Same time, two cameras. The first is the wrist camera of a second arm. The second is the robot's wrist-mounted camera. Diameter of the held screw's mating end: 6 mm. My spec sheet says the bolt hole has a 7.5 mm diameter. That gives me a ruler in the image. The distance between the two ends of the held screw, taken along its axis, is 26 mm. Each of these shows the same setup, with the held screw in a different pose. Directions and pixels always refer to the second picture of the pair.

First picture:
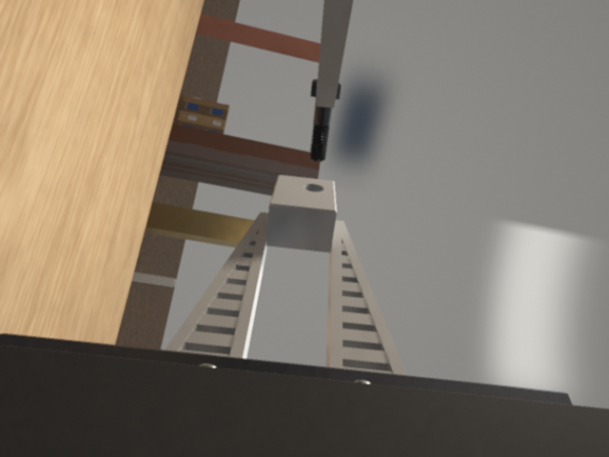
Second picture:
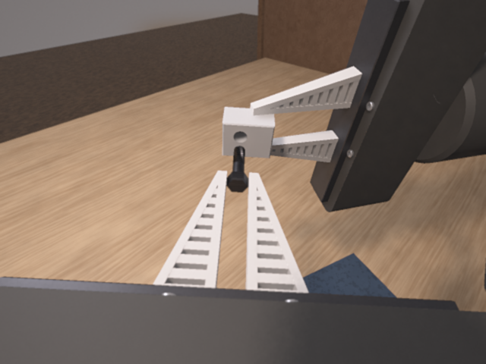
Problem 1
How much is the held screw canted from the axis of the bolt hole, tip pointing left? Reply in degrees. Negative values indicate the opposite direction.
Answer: 0.0
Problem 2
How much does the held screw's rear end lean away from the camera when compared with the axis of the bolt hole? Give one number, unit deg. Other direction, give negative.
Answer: 0.0
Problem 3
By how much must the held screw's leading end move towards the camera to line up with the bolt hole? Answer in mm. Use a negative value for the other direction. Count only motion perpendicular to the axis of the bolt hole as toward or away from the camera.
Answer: 0.0
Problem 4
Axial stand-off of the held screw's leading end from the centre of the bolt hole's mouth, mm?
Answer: 11.0 mm

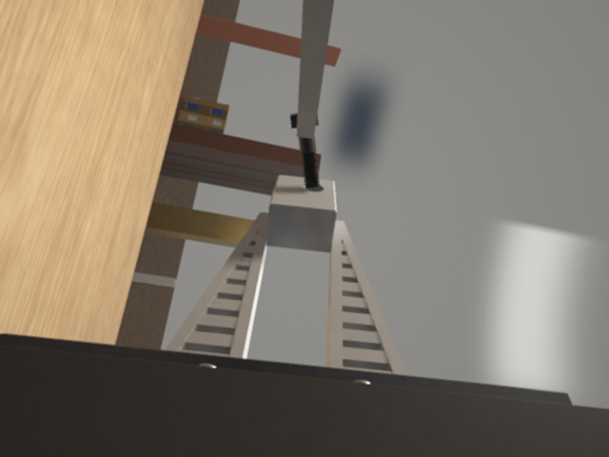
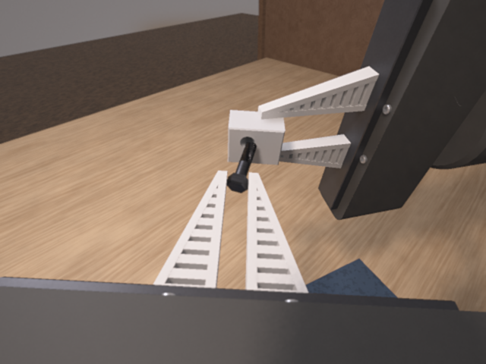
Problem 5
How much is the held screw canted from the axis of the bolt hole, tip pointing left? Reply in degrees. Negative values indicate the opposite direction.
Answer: -14.8
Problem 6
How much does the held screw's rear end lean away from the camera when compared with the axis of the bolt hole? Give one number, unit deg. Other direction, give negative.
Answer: 12.9
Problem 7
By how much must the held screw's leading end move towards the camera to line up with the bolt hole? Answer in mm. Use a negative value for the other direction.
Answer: 0.7
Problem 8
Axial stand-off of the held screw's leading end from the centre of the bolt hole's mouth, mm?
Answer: 1.1 mm

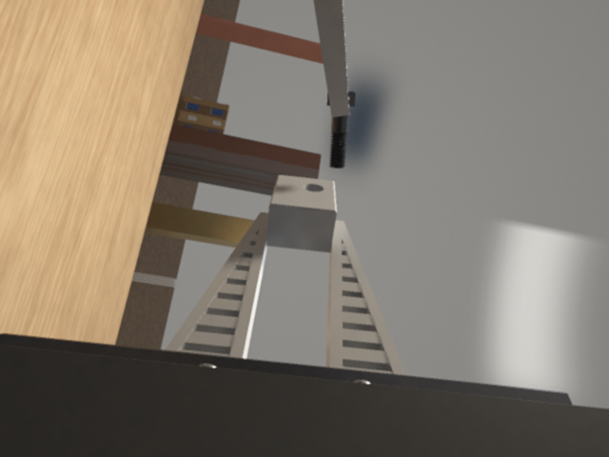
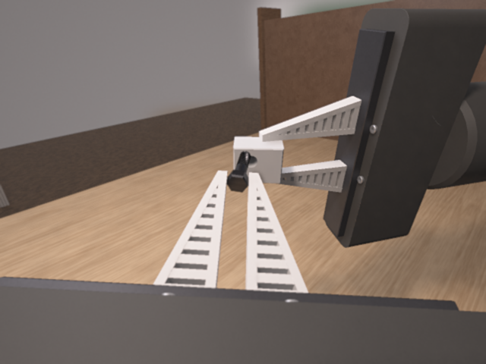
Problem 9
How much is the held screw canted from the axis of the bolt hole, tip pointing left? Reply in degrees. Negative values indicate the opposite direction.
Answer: -7.2
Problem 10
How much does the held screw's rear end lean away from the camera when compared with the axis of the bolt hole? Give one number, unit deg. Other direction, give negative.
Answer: 4.5
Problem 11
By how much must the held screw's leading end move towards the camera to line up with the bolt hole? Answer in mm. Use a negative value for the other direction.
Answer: -7.6
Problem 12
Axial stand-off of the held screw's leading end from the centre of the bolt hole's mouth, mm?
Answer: 7.9 mm
